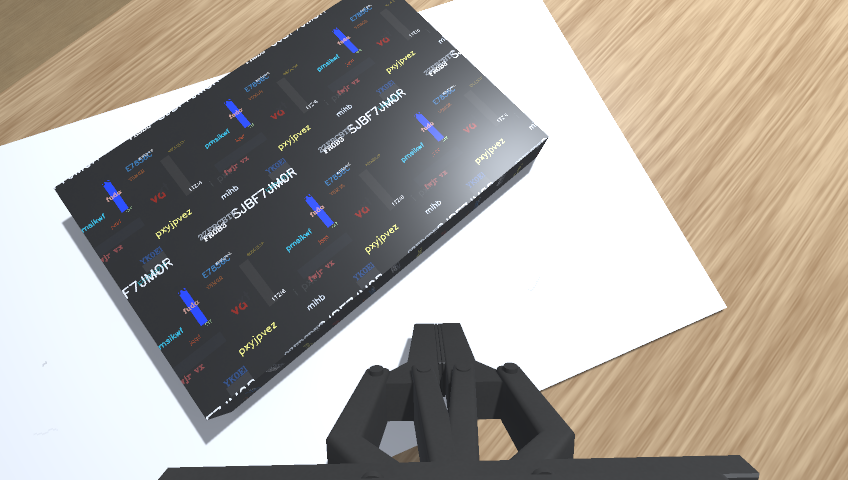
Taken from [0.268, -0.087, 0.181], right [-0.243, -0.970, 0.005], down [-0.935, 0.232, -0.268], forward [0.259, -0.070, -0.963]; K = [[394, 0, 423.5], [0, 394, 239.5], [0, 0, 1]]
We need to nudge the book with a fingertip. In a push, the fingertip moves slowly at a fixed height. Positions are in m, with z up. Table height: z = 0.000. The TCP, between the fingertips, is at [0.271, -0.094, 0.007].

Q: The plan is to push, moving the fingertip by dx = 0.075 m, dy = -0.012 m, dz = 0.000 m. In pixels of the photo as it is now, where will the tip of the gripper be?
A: [422, 176]

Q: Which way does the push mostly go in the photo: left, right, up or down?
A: up

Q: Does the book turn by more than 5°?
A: Yes

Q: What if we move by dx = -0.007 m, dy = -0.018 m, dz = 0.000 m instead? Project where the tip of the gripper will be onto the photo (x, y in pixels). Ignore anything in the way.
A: [483, 343]

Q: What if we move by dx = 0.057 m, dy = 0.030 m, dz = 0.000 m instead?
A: [343, 229]
